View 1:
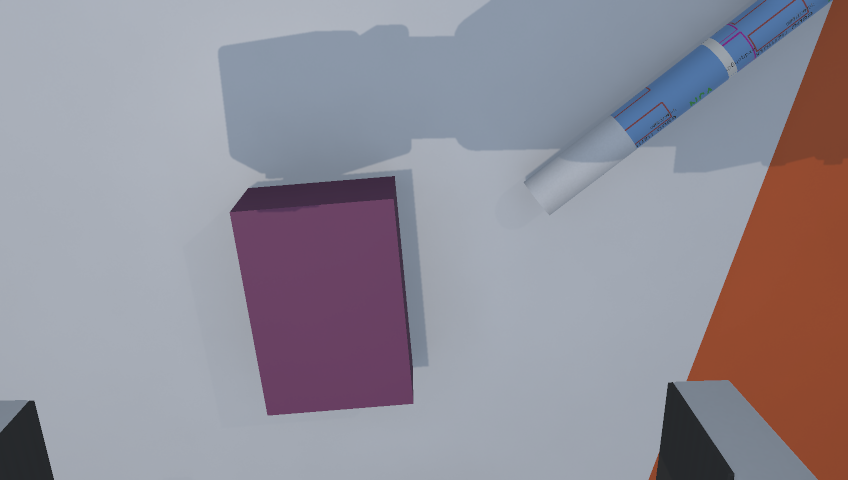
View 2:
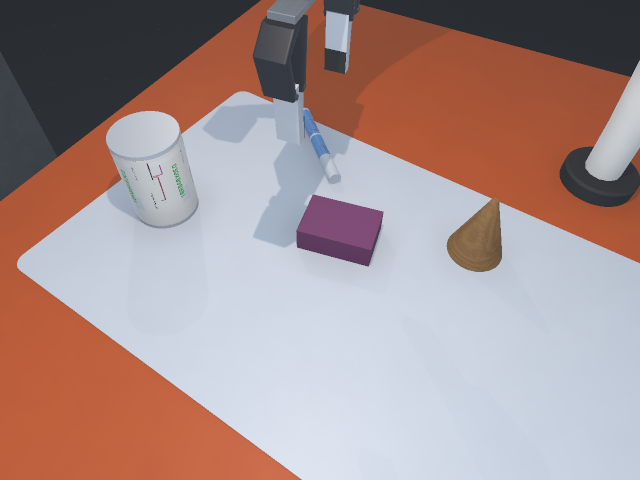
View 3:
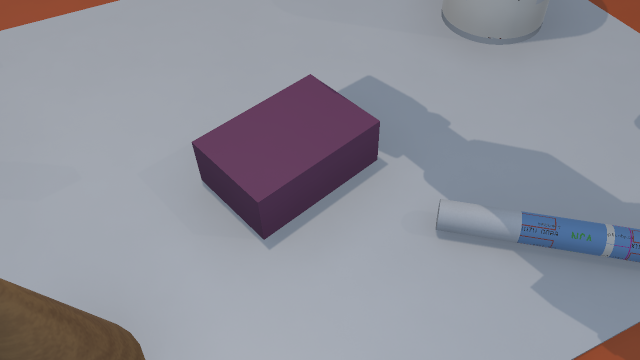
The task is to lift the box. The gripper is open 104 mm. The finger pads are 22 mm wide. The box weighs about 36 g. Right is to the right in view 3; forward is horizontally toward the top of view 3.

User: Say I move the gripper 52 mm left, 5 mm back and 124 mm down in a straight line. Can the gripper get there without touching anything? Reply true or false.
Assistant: true
